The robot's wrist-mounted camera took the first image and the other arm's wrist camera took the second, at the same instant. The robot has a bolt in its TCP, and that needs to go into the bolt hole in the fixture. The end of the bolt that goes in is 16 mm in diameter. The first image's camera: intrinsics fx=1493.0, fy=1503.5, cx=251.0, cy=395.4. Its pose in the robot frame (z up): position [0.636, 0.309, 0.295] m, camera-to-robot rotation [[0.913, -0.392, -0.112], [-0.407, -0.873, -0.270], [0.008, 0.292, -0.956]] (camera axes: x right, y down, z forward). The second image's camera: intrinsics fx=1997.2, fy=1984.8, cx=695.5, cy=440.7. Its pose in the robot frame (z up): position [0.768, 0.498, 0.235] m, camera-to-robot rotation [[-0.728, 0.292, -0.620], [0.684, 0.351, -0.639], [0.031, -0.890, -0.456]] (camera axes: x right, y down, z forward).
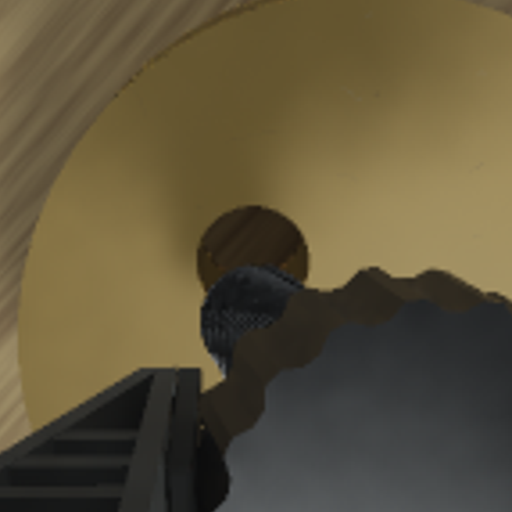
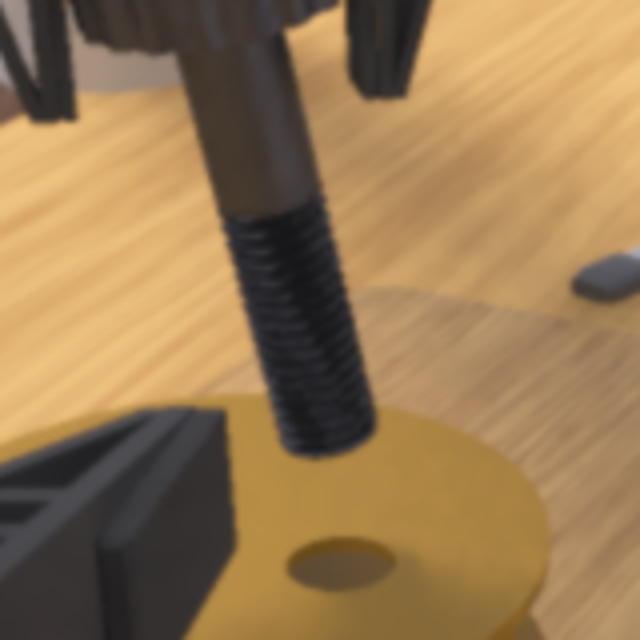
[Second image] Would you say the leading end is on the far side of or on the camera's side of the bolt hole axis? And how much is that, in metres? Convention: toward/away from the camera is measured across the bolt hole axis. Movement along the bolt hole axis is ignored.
0.0033 m to the far side
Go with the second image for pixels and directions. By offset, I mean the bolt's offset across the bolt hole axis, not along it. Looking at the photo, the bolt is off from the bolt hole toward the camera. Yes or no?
No
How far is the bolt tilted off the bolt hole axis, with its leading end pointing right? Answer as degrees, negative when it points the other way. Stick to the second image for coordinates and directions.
9.2
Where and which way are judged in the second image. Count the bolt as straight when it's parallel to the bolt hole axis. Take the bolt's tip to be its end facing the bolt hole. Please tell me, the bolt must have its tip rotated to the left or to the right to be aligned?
To the left.
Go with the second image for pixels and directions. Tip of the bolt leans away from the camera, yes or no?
Yes
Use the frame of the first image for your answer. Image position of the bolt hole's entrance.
(252, 262)
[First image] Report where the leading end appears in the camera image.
(254, 318)
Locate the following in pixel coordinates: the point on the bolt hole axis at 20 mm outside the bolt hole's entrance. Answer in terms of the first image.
(254, 292)
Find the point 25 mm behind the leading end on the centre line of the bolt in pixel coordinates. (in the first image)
(290, 359)
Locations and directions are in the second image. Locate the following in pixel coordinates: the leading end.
(330, 434)
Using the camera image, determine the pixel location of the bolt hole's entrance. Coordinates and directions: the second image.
(340, 563)
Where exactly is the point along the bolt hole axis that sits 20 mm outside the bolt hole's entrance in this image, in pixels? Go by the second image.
(334, 451)
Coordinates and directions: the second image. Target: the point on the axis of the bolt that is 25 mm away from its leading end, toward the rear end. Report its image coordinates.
(294, 293)
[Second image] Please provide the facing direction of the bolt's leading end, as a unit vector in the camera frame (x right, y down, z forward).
[0.11, 0.84, 0.53]
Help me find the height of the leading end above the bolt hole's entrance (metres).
0.0213
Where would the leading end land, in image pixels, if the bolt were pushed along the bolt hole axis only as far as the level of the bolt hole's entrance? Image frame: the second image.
(337, 553)
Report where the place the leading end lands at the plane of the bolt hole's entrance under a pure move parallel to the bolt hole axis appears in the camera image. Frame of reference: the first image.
(252, 284)
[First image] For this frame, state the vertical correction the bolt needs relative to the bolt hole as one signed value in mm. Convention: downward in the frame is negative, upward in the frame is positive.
+3.3 mm
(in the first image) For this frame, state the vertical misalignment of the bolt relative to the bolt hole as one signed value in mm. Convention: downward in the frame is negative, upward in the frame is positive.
-3.3 mm
